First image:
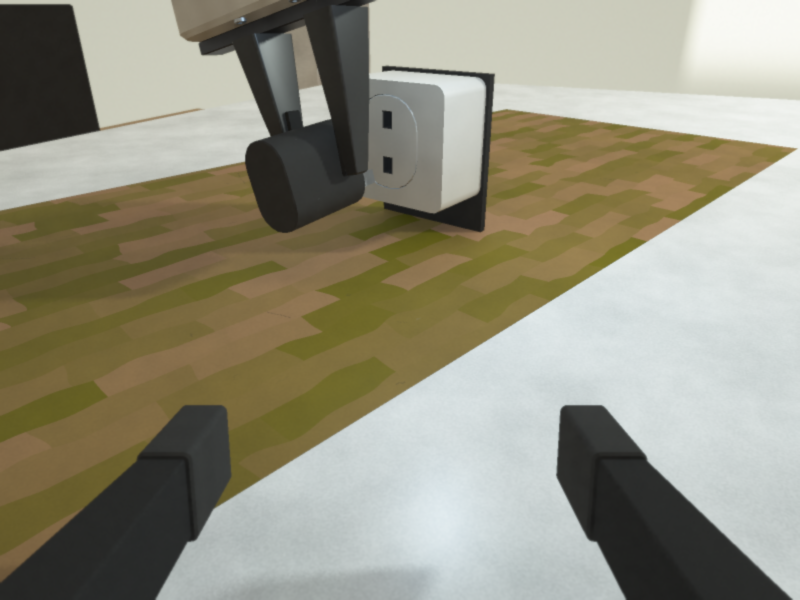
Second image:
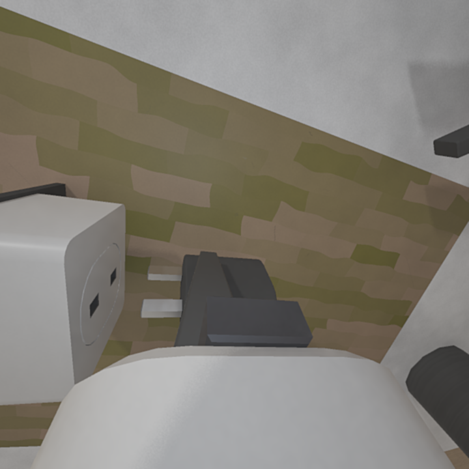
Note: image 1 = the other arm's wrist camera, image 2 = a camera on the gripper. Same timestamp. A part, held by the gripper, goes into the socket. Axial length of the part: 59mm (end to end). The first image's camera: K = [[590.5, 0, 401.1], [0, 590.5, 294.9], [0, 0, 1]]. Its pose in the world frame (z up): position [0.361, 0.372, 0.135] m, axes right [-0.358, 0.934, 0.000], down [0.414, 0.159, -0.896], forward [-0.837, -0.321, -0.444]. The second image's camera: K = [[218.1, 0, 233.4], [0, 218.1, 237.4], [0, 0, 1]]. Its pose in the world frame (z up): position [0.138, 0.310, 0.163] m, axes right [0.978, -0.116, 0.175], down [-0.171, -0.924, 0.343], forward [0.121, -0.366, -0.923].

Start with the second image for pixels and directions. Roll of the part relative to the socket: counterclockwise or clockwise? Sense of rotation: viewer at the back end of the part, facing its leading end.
counterclockwise

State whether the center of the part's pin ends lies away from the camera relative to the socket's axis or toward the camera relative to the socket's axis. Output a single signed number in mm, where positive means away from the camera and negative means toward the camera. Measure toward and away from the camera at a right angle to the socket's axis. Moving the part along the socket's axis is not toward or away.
+2

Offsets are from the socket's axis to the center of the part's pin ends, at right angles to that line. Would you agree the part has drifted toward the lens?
No

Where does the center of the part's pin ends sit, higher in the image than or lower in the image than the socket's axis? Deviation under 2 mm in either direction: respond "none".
none

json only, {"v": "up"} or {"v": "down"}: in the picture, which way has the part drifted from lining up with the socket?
{"v": "up"}

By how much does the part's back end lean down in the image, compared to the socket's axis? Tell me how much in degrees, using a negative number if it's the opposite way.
-1

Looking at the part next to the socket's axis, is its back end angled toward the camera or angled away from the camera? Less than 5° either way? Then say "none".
none

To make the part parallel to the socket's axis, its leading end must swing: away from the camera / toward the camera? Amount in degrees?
away, 4°

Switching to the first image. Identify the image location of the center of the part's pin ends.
(365, 152)

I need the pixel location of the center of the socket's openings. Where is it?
(387, 142)

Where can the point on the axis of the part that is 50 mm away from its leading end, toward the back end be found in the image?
(286, 182)

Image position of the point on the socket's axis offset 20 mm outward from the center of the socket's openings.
(360, 150)

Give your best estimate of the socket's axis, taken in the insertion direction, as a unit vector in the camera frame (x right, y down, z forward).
[0.61, -0.35, 0.71]

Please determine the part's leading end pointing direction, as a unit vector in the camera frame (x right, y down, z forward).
[0.62, -0.41, 0.67]

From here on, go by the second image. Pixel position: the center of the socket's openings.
(104, 289)

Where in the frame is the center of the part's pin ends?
(145, 288)

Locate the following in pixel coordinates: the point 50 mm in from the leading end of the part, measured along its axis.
(246, 291)

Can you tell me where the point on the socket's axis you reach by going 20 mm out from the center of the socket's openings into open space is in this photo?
(153, 291)

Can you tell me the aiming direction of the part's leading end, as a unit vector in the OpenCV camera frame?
[-0.95, -0.09, -0.29]

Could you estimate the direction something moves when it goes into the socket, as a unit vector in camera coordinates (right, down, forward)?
[-0.97, -0.10, -0.22]

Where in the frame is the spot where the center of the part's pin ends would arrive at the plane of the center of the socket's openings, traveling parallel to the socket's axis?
(106, 287)

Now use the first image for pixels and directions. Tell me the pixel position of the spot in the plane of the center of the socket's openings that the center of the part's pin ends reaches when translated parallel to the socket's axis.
(387, 146)

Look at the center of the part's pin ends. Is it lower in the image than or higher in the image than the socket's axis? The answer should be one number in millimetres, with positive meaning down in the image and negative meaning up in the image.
+2

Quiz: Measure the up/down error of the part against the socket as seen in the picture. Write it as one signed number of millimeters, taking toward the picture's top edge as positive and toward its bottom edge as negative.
-2 mm
